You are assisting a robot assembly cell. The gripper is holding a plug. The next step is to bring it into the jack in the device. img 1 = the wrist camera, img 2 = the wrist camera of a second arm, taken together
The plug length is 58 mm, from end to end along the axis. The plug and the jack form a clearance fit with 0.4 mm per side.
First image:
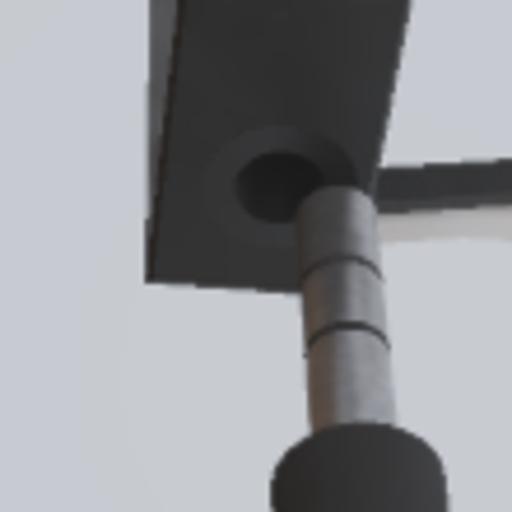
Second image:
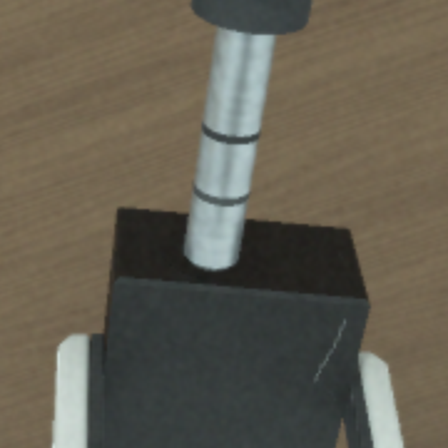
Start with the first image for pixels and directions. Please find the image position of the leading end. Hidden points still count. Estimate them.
[335, 210]
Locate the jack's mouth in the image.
[280, 187]
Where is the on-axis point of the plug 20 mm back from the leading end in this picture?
[350, 385]
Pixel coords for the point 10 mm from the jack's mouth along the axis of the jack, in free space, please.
[284, 270]
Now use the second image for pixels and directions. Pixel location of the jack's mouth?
[211, 253]
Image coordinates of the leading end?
[209, 260]
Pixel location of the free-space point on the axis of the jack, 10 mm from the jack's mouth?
[222, 178]
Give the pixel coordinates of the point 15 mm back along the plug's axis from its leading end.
[228, 143]
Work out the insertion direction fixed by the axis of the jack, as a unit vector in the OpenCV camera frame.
[-0.11, 0.83, 0.55]
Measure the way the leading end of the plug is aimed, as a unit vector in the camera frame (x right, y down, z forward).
[-0.11, 0.82, 0.55]
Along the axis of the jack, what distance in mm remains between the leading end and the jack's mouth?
2 mm
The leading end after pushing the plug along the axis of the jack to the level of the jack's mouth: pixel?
[208, 272]
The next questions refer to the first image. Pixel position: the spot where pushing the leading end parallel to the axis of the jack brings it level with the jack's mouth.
[334, 197]
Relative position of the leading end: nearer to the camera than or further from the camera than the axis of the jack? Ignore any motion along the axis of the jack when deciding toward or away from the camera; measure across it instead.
further
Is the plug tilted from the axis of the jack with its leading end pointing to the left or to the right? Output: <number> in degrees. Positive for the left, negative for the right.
0.2
